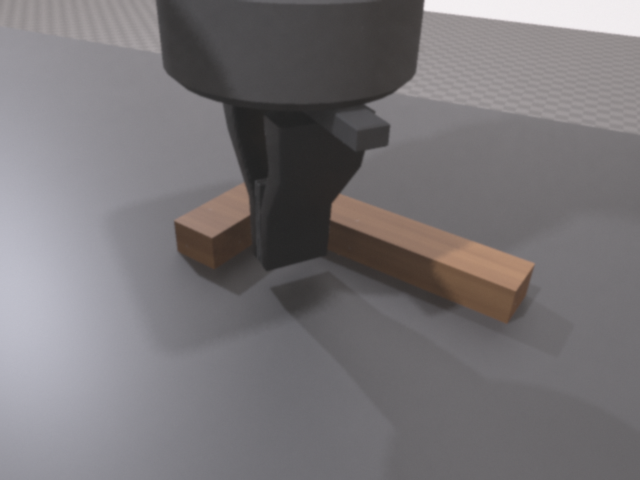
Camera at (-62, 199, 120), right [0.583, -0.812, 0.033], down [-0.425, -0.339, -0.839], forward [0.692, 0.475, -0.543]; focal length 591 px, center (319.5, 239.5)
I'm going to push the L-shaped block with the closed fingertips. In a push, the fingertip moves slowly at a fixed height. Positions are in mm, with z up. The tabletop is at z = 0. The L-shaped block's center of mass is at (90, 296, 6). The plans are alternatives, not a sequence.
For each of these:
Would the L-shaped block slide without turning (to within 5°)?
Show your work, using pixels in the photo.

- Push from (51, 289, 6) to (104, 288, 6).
Center of mass: (337, 233)
Path: (286, 295) to (378, 226)
Looking along the push, its line passes 8 mm right of the center of mass.
Pushing on the right turns it counterclockwise.
Answer: No.

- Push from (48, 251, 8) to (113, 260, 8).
Center of mass: (337, 233)
Path: (387, 346) to (458, 236)
Looking along the push, its line passes 39 mm right of the center of mass.
Pushing on the right turns it counterclockwise.
Answer: No.

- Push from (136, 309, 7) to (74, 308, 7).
Center of mass: (337, 233)
Path: (374, 176) to (284, 239)
Looking along the push, its line passes 12 mm right of the center of mass.
Pushing on the right turns it counterclockwise.
Answer: No.
